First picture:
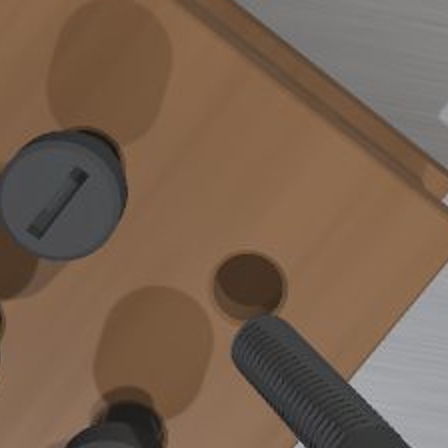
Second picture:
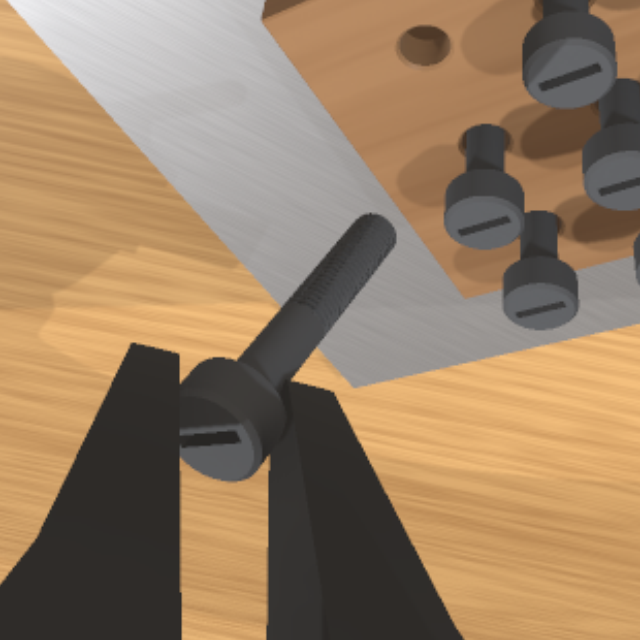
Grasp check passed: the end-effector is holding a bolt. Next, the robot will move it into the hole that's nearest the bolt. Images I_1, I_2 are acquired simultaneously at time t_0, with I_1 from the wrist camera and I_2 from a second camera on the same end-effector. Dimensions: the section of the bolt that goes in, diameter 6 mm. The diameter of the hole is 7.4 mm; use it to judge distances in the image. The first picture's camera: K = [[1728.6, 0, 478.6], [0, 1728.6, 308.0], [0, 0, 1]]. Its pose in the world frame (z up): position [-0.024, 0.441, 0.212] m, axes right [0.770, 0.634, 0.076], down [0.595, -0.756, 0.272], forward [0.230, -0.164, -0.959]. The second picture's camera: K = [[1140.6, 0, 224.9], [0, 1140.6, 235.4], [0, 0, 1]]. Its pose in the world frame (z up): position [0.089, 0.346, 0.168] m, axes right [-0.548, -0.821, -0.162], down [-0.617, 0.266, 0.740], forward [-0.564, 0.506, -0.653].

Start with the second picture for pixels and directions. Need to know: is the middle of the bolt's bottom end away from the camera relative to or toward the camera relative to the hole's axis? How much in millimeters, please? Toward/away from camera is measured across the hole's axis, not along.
Away, 3 mm
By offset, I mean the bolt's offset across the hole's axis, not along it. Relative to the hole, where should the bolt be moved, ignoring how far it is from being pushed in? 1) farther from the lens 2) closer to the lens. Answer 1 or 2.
2
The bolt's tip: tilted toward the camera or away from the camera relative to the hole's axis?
Away
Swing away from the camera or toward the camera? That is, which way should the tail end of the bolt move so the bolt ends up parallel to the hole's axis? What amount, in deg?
Away, 15.9°
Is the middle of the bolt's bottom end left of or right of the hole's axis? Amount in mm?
Left, 4 mm
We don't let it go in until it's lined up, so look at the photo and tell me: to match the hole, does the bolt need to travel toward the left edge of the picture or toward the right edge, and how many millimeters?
Toward the right edge, 4 mm
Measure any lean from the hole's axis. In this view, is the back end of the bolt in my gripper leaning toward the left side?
Yes
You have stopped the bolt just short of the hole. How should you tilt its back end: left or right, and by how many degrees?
Right, 18.8°
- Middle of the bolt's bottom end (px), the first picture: (262, 345)
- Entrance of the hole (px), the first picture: (247, 289)
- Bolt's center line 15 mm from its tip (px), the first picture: (331, 420)
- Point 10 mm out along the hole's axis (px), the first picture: (242, 315)
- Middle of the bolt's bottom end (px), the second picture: (375, 232)
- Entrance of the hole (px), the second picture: (424, 48)
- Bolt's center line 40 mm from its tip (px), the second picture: (224, 419)
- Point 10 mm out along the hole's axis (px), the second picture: (421, 94)
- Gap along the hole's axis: 34 mm
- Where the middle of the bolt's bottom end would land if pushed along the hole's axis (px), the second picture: (393, 61)
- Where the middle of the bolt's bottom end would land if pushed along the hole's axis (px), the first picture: (277, 250)
